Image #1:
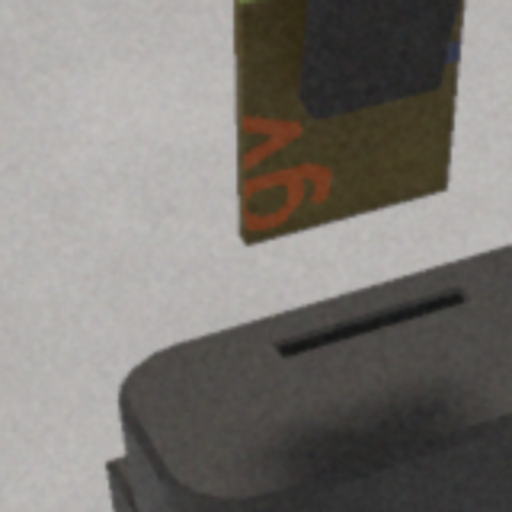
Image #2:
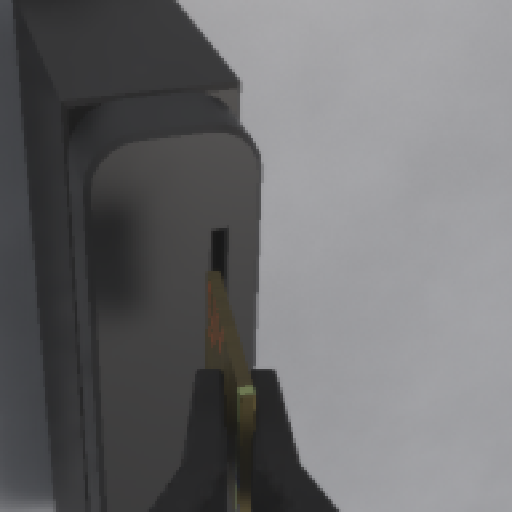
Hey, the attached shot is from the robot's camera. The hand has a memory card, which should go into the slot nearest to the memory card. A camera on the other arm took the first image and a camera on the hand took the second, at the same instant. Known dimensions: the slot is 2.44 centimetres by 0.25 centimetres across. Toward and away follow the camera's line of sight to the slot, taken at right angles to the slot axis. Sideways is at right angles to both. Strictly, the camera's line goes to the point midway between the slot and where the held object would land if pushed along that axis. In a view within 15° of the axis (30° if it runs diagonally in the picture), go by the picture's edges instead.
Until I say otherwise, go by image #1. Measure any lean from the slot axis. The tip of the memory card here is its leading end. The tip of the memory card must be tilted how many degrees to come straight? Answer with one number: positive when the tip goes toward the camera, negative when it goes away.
+7°
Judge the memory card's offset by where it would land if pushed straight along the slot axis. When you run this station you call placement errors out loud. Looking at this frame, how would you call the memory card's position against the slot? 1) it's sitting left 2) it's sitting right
1
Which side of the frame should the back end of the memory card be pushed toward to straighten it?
Left
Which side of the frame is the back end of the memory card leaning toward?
Right
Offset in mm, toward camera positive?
10 mm
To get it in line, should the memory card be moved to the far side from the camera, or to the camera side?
To the far side from the camera, 10 mm.
